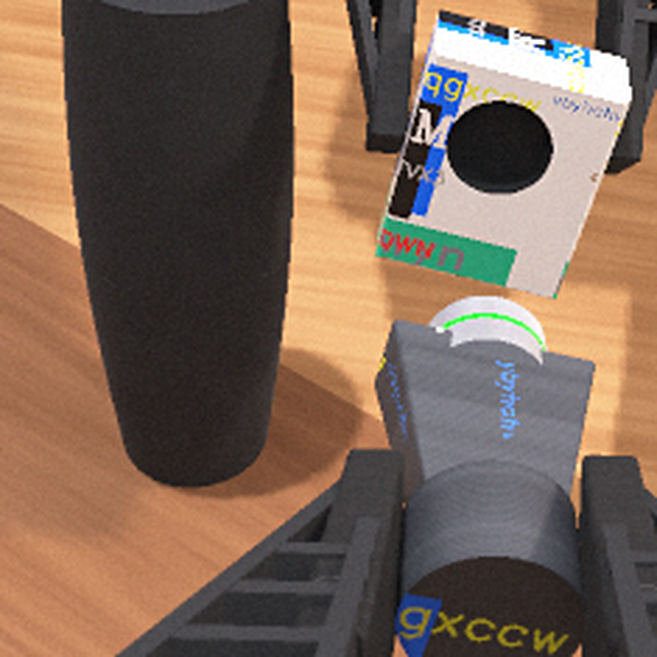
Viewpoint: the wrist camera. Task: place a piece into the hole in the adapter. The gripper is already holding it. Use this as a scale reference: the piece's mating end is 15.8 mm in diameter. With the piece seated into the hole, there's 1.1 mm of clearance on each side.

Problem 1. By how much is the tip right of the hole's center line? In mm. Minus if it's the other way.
-1
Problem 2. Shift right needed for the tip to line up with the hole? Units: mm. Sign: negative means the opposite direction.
+1
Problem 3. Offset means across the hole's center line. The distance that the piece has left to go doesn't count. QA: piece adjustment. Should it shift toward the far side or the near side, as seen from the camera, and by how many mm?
Far side, 5 mm
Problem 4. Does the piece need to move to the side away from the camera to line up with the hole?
Yes
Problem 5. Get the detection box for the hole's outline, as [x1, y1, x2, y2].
[446, 101, 552, 194]
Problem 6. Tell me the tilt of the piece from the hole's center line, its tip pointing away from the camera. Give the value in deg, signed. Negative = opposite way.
0
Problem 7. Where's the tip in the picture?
[483, 343]
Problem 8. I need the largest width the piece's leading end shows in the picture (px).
117
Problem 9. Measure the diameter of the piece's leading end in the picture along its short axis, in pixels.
93
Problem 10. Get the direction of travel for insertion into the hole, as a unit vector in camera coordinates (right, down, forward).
[0.02, -0.53, 0.85]
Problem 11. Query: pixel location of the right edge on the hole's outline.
[553, 150]
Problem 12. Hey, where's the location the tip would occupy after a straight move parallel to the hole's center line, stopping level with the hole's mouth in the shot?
[492, 122]
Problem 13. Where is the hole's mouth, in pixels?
[499, 148]
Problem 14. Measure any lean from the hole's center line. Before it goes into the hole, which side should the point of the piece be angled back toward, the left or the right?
It should be angled back toward the right.
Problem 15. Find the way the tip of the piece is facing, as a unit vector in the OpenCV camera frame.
[-0.02, -0.53, 0.85]
